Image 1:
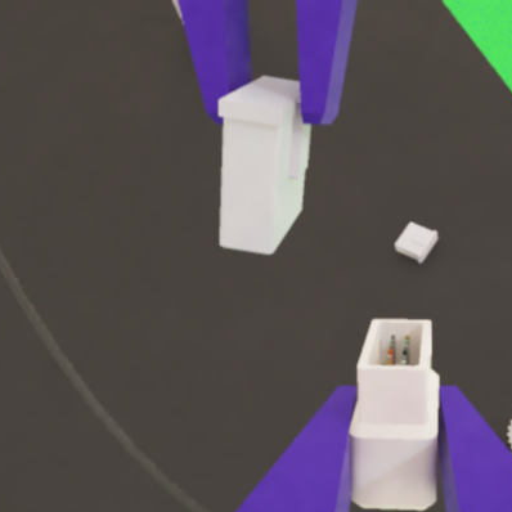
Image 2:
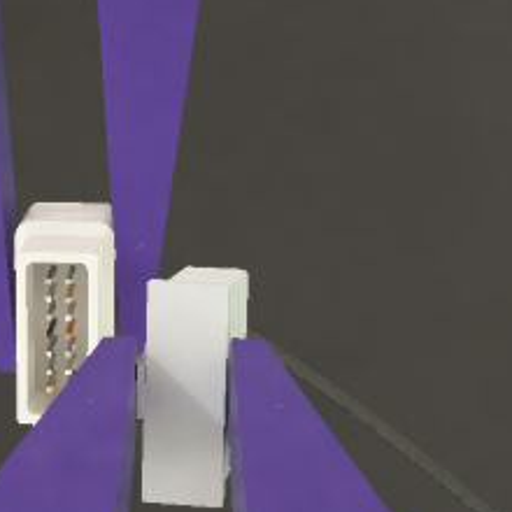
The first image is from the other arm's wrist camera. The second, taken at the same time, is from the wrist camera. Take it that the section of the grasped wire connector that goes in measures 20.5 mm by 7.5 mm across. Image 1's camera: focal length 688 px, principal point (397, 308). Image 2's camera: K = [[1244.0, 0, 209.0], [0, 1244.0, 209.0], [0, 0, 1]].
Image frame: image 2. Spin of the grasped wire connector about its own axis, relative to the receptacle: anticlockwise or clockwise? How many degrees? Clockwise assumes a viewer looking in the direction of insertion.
0°
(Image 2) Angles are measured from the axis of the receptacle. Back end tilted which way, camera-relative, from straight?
Toward the camera.
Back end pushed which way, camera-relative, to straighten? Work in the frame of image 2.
Away from the camera.
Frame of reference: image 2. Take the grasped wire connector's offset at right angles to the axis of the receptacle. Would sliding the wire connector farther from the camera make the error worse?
No
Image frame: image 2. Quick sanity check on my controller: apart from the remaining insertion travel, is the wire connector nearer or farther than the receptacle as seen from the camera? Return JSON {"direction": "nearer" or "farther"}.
{"direction": "nearer"}
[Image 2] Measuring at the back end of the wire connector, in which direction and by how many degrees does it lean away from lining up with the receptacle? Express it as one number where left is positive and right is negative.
+10°
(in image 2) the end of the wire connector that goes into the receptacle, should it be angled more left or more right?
left
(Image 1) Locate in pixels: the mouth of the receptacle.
(397, 342)
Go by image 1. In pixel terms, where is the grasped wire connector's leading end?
(263, 227)
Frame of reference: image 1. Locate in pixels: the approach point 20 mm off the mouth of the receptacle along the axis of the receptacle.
(397, 221)
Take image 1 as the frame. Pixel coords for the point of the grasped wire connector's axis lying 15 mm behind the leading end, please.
(270, 127)
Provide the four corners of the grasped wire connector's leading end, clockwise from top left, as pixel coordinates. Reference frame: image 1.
(257, 202), (302, 210), (271, 256), (218, 247)
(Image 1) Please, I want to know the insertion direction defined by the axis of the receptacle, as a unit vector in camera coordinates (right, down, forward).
[0.00, 0.96, 0.30]
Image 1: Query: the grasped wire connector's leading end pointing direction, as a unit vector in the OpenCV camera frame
[-0.14, 0.88, 0.44]
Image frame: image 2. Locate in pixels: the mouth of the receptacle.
(57, 340)
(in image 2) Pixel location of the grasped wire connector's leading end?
(212, 357)
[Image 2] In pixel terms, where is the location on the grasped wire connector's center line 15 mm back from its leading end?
(192, 384)
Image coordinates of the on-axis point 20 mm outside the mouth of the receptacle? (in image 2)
(38, 397)
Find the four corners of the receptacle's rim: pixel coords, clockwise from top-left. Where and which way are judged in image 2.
(25, 261), (87, 262), (87, 415), (27, 414)
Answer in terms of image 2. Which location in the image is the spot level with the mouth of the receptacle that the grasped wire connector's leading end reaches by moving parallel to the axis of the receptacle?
(210, 304)
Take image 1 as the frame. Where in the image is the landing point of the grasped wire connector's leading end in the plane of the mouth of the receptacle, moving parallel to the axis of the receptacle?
(271, 350)
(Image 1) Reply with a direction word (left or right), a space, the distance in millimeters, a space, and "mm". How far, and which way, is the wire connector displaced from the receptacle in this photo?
left 20 mm
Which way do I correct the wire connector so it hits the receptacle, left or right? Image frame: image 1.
right
